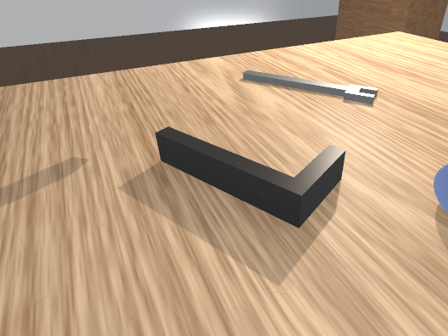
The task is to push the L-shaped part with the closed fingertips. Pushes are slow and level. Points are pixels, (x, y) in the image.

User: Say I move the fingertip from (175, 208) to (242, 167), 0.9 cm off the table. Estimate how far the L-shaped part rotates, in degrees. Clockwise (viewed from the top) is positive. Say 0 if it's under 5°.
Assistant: 23
